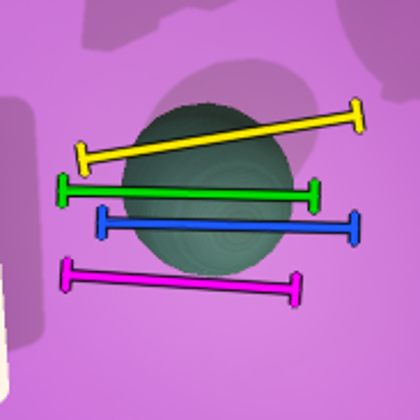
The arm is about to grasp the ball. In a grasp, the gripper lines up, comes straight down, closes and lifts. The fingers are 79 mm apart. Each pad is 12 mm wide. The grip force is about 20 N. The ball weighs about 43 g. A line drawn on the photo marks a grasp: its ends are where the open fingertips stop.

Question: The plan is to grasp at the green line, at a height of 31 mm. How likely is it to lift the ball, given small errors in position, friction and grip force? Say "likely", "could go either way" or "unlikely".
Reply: likely
